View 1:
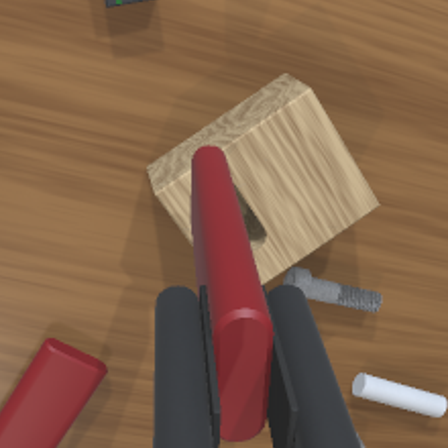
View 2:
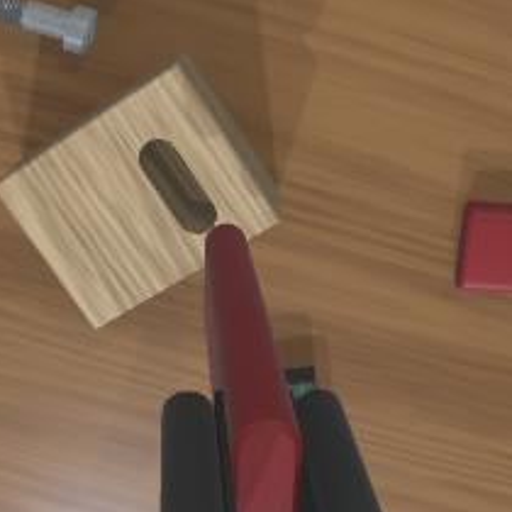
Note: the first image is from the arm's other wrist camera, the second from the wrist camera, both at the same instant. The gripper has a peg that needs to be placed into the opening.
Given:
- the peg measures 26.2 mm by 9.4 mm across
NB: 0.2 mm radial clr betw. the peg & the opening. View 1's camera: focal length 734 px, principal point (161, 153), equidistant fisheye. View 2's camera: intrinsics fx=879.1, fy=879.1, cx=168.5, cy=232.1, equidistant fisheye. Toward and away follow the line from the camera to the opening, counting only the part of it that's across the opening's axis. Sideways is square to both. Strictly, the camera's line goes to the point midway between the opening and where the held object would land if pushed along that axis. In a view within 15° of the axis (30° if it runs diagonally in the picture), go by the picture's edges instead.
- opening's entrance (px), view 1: (236, 216)
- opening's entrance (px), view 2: (178, 187)
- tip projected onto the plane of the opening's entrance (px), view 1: (196, 169)

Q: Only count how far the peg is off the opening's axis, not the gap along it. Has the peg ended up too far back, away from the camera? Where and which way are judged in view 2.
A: Yes

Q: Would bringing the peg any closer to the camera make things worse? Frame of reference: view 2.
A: No
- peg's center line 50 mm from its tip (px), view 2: (241, 375)
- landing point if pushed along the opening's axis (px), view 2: (228, 247)

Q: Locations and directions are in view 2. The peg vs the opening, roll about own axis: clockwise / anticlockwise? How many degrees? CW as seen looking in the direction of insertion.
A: clockwise, 34 degrees

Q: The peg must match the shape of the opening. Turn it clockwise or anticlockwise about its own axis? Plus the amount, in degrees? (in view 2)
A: anticlockwise, 34 degrees
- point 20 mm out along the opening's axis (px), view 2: (169, 211)
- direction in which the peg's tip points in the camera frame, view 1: [0.00, -0.29, 0.96]
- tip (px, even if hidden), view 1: (208, 190)
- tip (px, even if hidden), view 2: (224, 277)
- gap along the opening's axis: 20.1 mm
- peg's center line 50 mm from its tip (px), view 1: (222, 271)

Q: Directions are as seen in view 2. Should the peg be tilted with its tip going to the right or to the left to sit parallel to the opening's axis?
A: right
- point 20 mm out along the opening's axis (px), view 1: (251, 240)

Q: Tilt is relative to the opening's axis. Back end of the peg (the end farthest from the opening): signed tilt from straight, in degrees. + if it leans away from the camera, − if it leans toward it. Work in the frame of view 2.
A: -3°

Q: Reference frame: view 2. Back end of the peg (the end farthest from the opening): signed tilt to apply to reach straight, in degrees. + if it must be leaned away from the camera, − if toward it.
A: 3°

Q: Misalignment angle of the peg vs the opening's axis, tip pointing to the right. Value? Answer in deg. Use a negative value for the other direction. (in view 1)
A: 6

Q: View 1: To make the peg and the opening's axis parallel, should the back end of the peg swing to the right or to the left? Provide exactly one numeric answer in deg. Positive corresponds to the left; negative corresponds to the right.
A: -6
